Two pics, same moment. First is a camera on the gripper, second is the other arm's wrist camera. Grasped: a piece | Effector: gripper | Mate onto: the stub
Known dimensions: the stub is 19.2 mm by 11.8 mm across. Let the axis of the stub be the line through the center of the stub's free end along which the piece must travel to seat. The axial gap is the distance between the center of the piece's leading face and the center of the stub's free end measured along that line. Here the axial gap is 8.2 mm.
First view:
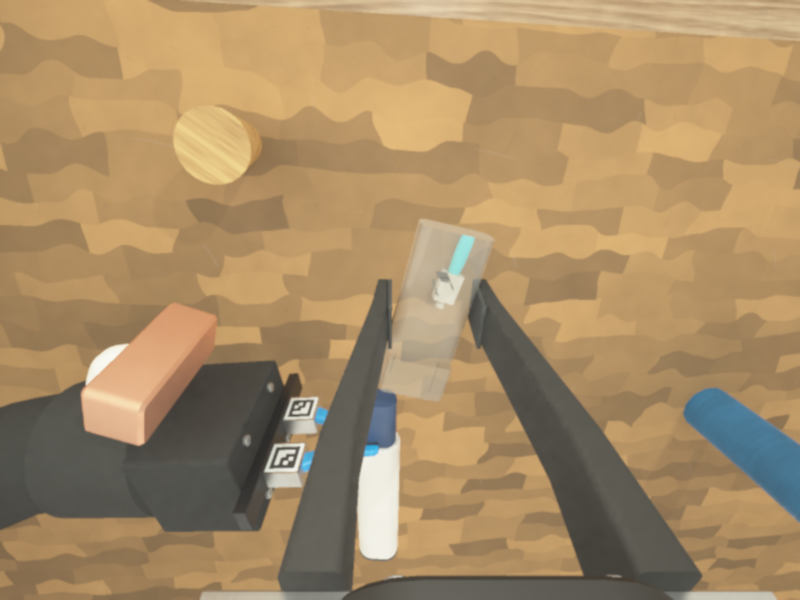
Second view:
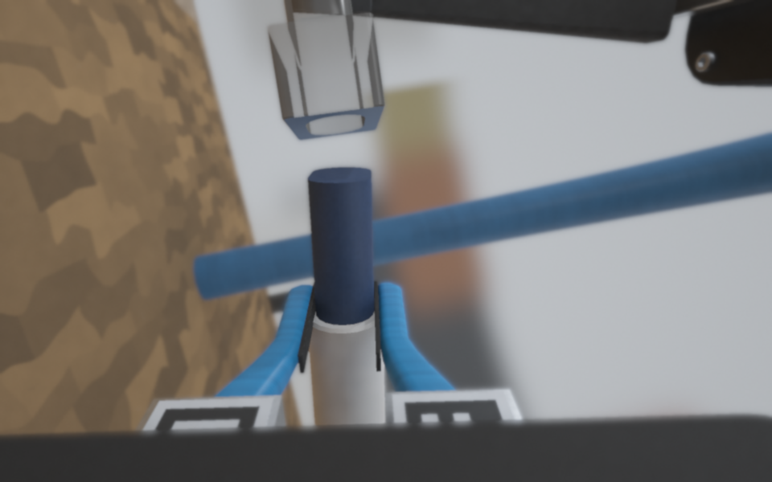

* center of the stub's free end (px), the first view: [375, 397]
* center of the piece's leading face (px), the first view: [408, 383]
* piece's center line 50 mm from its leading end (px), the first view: [440, 283]
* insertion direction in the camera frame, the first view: [0.00, 0.86, 0.50]
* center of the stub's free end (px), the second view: [340, 173]
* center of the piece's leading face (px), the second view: [336, 125]
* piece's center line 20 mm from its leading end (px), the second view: [321, 31]
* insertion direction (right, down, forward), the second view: [0.01, 0.95, 0.31]
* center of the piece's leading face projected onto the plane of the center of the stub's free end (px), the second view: [337, 163]
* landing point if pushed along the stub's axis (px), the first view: [408, 396]

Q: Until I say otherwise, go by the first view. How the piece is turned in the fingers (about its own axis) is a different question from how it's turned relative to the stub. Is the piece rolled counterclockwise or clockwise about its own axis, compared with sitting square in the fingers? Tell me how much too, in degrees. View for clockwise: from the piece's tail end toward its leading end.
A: counterclockwise, 0.8°

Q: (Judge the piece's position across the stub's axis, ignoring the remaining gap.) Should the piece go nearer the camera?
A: Yes

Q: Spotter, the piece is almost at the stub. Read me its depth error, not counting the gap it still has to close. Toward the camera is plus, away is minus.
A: -0.9 mm

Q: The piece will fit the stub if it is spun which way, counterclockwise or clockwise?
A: clockwise

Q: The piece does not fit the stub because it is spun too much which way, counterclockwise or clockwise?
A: counterclockwise

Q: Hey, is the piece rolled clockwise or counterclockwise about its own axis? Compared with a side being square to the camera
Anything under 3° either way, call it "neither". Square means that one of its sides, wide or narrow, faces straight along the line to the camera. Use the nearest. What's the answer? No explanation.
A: counterclockwise

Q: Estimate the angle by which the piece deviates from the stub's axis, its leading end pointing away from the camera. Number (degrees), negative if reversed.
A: -6.8

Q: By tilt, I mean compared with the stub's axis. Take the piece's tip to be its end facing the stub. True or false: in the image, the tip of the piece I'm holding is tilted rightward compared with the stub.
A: False

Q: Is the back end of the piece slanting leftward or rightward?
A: It slants rightward.

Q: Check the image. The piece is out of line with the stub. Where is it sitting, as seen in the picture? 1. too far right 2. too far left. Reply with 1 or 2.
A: 1
